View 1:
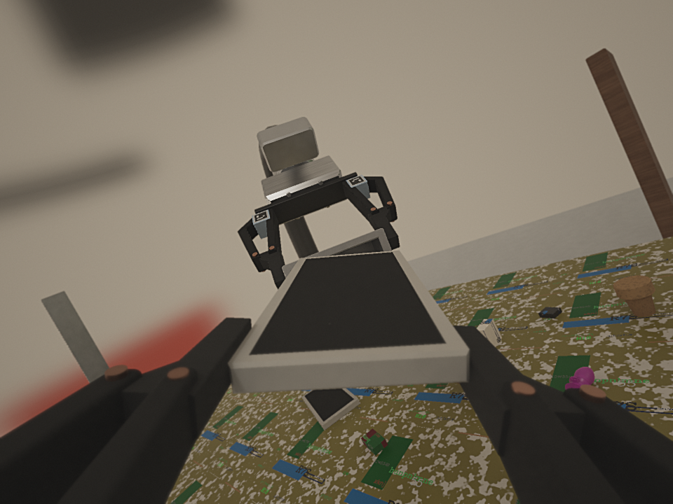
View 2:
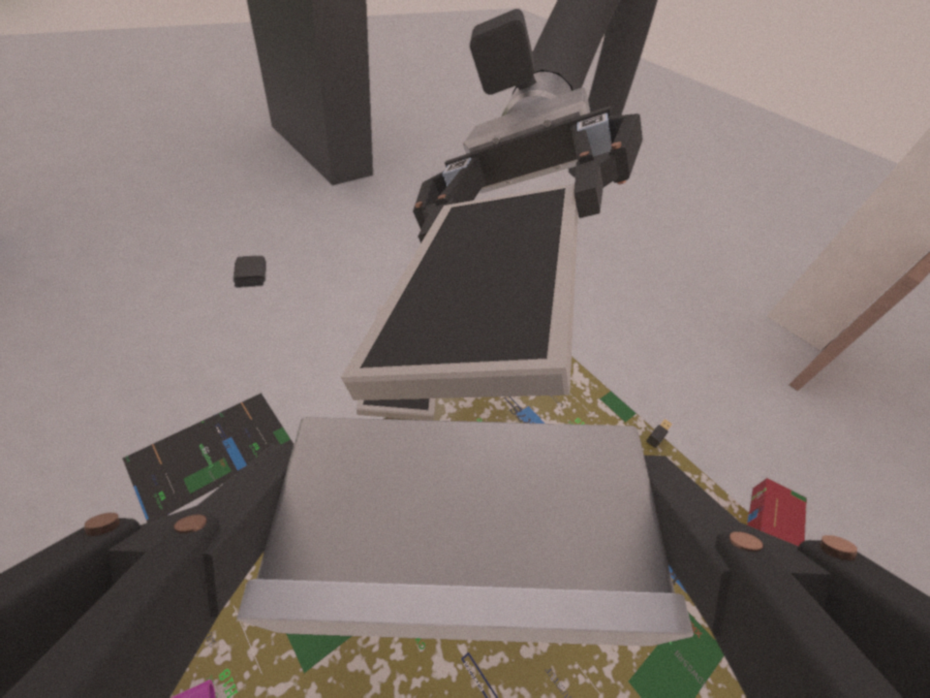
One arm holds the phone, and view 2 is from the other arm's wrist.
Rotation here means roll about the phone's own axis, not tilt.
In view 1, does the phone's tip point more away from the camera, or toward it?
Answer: Away
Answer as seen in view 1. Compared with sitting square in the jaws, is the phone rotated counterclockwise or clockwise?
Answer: Counterclockwise
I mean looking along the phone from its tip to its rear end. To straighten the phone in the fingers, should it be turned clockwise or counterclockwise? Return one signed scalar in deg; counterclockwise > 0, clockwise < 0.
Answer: 6.2
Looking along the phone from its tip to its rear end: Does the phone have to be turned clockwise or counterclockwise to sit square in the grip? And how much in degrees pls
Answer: 6.2° counterclockwise
